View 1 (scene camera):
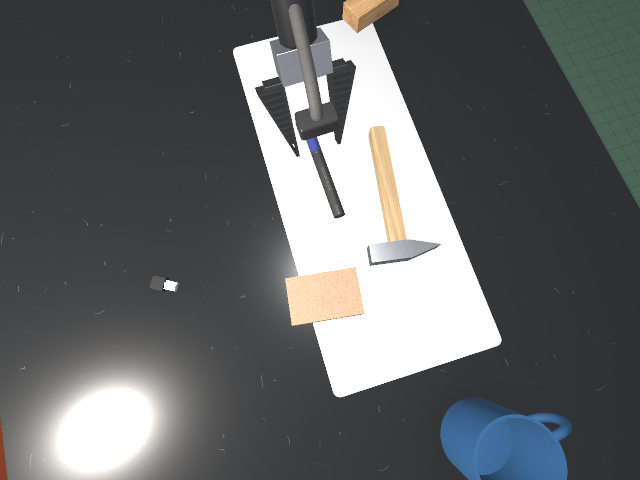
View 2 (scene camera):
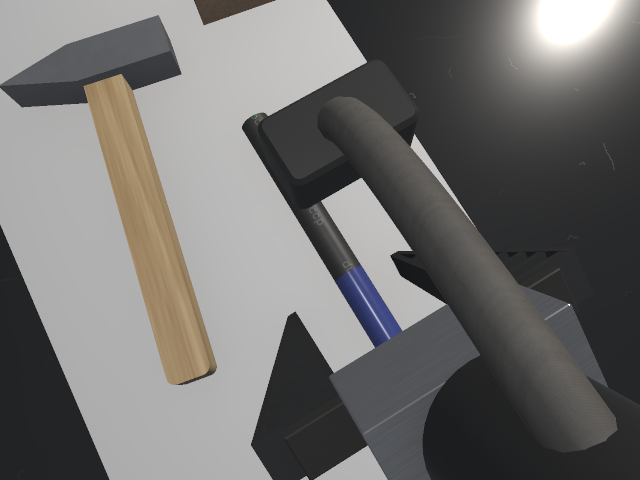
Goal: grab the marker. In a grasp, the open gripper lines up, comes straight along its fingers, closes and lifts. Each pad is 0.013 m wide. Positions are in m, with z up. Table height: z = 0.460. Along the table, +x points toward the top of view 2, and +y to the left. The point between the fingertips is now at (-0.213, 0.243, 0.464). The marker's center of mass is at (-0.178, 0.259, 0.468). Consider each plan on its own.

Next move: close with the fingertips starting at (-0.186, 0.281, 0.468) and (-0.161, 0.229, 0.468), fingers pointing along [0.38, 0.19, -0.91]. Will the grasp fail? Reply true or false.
false

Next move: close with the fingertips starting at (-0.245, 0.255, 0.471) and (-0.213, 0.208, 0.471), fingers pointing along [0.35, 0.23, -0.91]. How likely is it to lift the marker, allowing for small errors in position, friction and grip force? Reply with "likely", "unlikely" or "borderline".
borderline

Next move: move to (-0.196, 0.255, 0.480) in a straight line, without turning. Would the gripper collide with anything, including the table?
No

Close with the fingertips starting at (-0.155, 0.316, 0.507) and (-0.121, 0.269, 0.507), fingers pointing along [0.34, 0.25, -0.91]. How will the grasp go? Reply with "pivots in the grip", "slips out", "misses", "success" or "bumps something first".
misses

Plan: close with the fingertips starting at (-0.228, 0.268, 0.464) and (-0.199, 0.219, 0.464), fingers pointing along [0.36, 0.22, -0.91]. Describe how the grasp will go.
It's held firmly, and lifts cleanly.

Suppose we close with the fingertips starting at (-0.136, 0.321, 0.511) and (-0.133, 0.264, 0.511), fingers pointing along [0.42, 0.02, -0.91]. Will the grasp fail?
Yes

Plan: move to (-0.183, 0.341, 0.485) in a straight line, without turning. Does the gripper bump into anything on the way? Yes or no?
Yes

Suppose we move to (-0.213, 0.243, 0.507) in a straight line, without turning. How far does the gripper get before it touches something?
All the way

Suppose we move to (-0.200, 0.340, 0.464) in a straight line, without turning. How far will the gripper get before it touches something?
About 0.021 m
